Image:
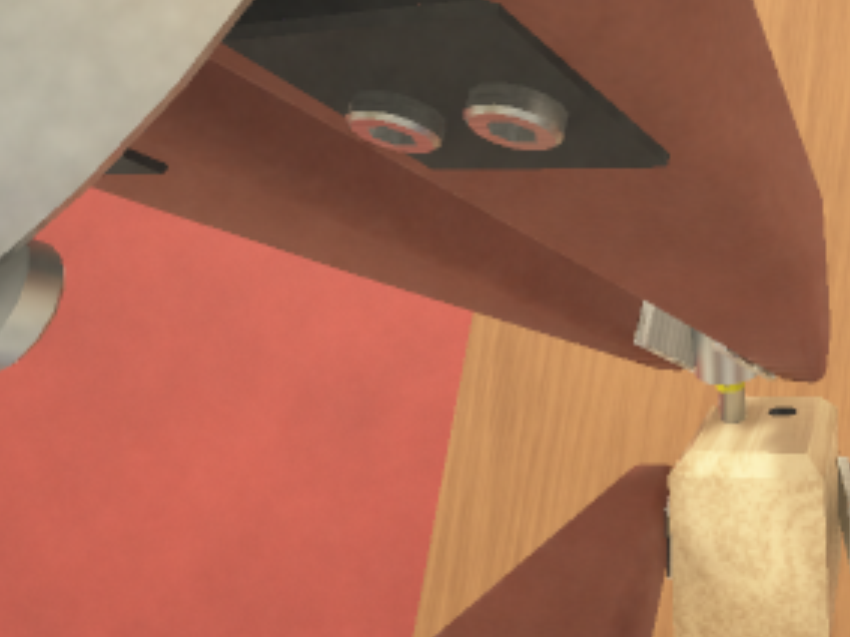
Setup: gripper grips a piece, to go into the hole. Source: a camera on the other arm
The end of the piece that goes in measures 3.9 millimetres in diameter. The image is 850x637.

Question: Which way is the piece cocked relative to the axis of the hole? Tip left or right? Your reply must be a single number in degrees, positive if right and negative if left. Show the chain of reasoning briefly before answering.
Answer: Tip at x=733, y=417
10 mm back along its center line: x=727, y=351
If it were straight, that would be at x=731, y=348
The difference has a component of 4.1 px left
At about 6.99 px/mm, that's 4.1 / 6.99 = 0.6 mm
Its back end leans asin(0.6 / 10) = 3° that way, so its tip points right
Final answer: +3
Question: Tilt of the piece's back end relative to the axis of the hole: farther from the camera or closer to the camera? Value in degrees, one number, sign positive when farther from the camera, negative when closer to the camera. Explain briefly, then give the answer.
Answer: Tip at x=733, y=417
10 mm back along its center line: x=727, y=351
If it were straight, that would be at x=731, y=348
The difference has a component of 2.3 px closer to the camera
At about 1.73 px/mm, that's 2.3 / 1.73 = 1.3 mm
Its back end leans asin(1.3 / 10) = 7° that way, so its tip points farther from the camera
Final answer: -7
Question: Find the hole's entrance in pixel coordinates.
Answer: x=782, y=411
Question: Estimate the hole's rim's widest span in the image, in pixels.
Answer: 30
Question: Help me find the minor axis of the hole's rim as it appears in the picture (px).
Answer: 10
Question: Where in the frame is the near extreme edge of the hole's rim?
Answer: x=783, y=416
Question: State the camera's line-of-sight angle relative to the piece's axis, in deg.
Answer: 65
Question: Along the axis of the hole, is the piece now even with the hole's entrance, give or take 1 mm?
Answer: yes
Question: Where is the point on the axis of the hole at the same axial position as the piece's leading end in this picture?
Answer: x=782, y=408
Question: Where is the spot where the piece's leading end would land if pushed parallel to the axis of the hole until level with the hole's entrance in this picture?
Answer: x=733, y=420
